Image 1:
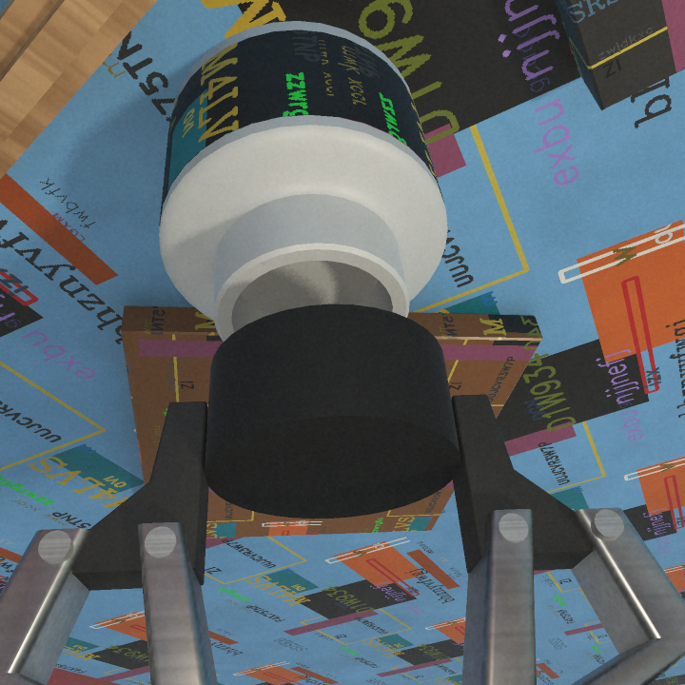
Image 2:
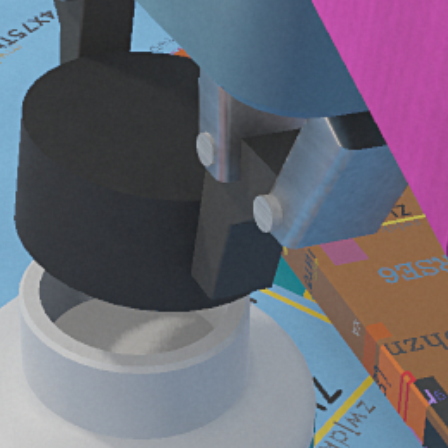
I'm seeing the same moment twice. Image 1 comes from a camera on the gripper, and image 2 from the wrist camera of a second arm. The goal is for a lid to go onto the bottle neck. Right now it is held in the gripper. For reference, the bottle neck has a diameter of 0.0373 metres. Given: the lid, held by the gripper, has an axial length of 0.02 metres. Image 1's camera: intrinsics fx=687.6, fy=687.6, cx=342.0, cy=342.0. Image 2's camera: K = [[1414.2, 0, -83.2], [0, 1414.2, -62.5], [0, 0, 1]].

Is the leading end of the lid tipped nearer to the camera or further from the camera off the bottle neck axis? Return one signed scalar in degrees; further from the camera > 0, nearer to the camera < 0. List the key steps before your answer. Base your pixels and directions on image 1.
If it were straight, the lid would be seen about 54° from end-on
It's seen about 59° from end-on
Its back end leans 59 - 54 = 5° further from the camera, so its leading end points nearer to the camera
So: -5
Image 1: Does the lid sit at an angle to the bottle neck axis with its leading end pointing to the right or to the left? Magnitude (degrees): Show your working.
Leading end at (328, 372)
20 mm back along its center line: (333, 474)
If it were straight, that would be at (338, 468)
The difference has a component of 5.5 px to the left
At about 5.96 px/mm, that's 5.5 / 5.96 = 0.9 mm
Its back end leans asin(0.9 / 20) = 3° that way, so its leading end points to the right
So: 3 degrees right
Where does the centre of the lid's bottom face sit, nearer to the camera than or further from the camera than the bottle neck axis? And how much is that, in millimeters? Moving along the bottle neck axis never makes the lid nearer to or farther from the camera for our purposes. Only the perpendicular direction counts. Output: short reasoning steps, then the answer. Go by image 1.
Image 1: leading end at (328, 372), bottle neck at (313, 318)
Image 2: leading end at (146, 225), bottle neck at (132, 290)
Let g be the gap along the axis, d the offset away from image 1's camera, and s the offset to the right in image 1
s ≈ 1.8 mm
In image 1 it looks 10.2 mm out along the axis: 0.76 g + 0.65 d - 0.01 s = 10.2
In image 2 it looks 2.2 mm across the axis (right is positive): 0.86 d - 0.51 s = 2.2
Solving: g = 10.3 mm, d = 3.6 mm
So: 3.6 mm further
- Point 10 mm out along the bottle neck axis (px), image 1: (317, 360)
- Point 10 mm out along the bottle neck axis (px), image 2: (132, 240)
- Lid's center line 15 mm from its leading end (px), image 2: (155, 147)
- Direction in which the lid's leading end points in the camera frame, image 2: [-0.03, 0.91, 0.42]
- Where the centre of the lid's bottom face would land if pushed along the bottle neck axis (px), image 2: (146, 277)
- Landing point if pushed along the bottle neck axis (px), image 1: (323, 329)
